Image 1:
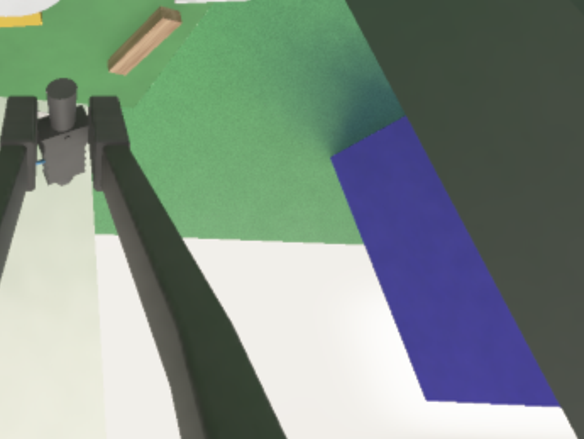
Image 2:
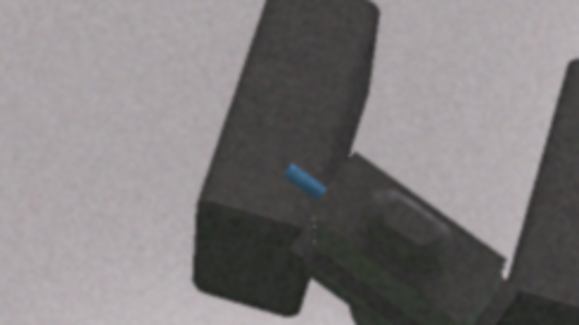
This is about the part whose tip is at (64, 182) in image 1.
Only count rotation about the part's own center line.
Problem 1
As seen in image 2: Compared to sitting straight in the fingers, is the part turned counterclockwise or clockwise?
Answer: Clockwise
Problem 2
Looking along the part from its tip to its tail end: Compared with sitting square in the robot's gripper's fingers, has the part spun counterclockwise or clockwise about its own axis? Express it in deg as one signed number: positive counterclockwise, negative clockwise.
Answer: -20
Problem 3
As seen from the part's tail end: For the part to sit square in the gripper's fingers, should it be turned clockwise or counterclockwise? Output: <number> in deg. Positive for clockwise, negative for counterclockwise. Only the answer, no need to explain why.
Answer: 20
